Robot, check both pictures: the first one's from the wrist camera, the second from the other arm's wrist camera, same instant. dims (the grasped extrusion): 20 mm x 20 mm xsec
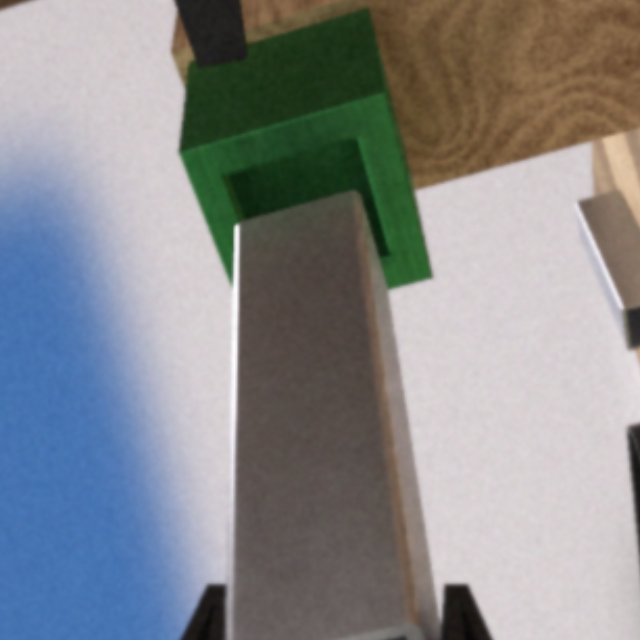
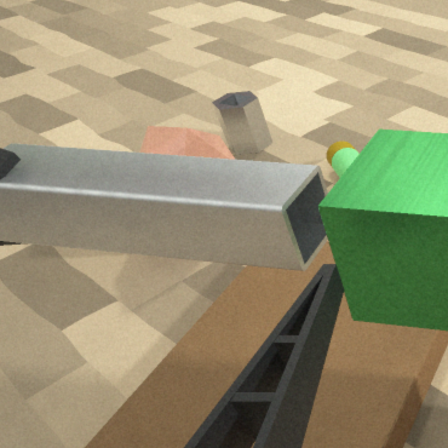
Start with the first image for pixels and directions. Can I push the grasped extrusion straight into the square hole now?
Yes. It's lined up and straight, so push it straight in.
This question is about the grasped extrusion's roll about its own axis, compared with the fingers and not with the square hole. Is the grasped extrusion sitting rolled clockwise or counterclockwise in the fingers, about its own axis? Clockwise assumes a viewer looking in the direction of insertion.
Counterclockwise
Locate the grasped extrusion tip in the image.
(314, 262)
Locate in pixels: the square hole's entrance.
(311, 219)
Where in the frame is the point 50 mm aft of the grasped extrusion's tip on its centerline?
(328, 460)
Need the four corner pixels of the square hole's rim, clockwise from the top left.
(228, 178), (357, 141), (390, 258), (270, 291)
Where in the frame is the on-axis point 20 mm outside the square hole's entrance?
(316, 281)
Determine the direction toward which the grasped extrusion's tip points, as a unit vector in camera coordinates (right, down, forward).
[-0.06, -0.68, 0.73]
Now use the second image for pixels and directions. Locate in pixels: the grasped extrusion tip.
(311, 217)
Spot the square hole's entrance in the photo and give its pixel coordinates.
(364, 223)
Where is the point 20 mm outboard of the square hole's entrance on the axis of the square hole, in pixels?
(290, 216)
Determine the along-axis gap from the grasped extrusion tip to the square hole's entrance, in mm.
14.2 mm
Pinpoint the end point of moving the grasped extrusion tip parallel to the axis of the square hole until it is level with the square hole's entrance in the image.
(364, 222)
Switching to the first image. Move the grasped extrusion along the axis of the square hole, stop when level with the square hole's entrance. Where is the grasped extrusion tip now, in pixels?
(311, 219)
